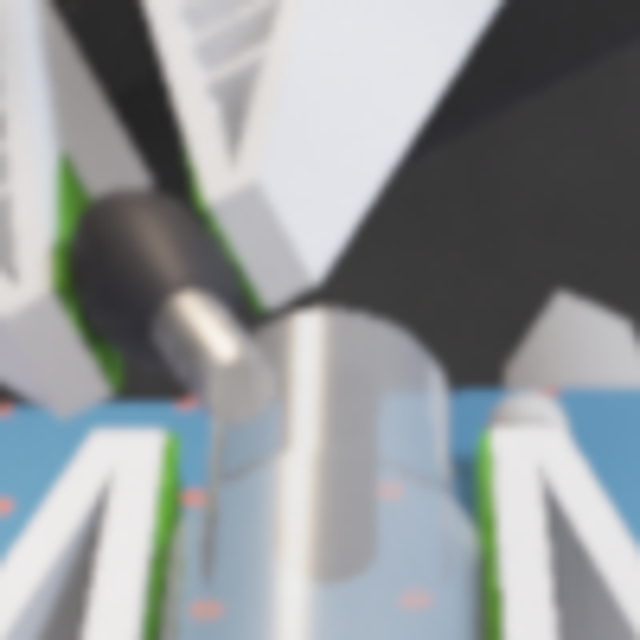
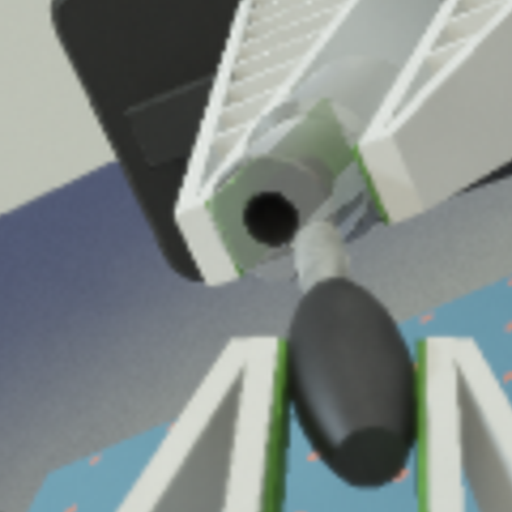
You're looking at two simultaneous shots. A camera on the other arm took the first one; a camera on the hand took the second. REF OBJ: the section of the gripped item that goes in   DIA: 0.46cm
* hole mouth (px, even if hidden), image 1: x=330, y=402
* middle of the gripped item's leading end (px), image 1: x=239, y=390
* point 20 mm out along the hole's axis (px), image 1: x=336, y=203
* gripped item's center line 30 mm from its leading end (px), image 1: x=129, y=248
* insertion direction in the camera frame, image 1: [-0.01, 0.59, -0.81]
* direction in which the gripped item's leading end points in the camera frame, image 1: [0.29, 0.31, -0.90]
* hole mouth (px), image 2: x=271, y=219
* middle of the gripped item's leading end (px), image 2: x=317, y=240
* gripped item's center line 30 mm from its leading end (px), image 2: x=362, y=425
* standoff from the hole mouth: 4.3 mm
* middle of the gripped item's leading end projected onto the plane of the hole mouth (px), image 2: x=331, y=224
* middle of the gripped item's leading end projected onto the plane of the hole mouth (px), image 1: x=236, y=437

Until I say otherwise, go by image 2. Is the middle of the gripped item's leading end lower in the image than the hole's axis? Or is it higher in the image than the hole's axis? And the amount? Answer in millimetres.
lower, 0.1 mm

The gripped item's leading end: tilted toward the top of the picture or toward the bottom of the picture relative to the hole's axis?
up

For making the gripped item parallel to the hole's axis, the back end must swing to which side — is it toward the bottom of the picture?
no
